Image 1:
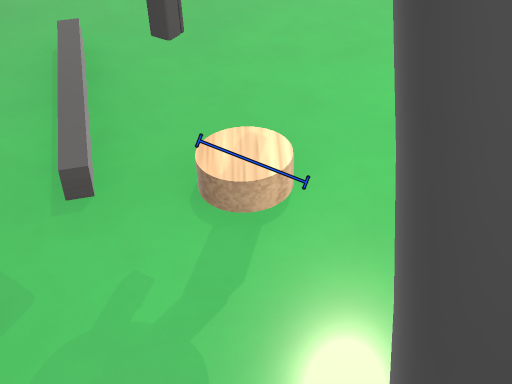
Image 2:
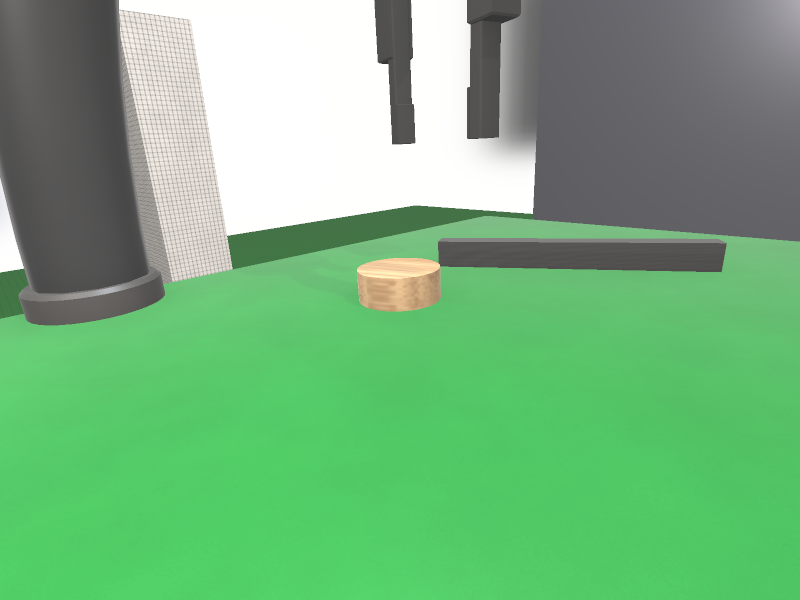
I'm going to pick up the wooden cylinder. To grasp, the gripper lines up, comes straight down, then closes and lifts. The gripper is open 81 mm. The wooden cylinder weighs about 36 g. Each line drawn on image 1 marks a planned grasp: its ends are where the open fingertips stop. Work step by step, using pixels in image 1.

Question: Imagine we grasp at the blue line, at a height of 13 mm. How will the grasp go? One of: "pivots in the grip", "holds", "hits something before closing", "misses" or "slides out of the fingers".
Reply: Open fingertips: (198, 140) and (306, 182)
Way in: clear.
The fingers overlap it by 9 mm from their tips.
Width at the pads: 57 mm
Once gripped, the pads press on it head-on.
Weight: about 36 g
Center of mass: (244, 167), 6 mm horizontally from the middle of where it's gripped
The pads can hold that.
Answer: holds
